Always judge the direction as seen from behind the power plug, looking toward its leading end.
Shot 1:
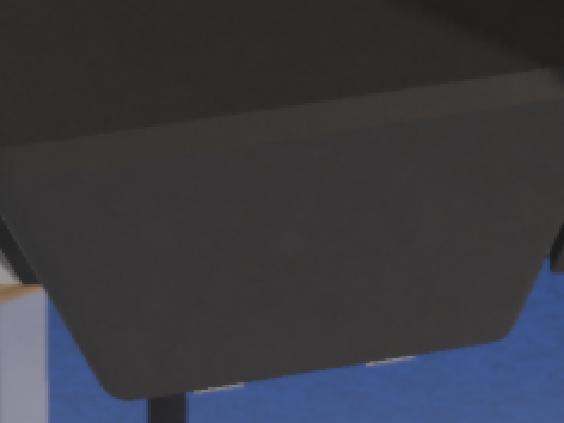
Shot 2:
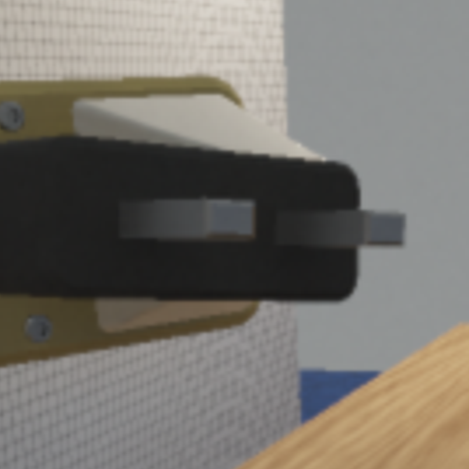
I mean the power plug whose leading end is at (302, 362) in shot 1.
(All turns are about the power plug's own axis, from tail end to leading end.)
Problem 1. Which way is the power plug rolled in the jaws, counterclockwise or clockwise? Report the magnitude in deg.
Counterclockwise, 8°

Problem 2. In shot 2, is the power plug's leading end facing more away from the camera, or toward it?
Toward
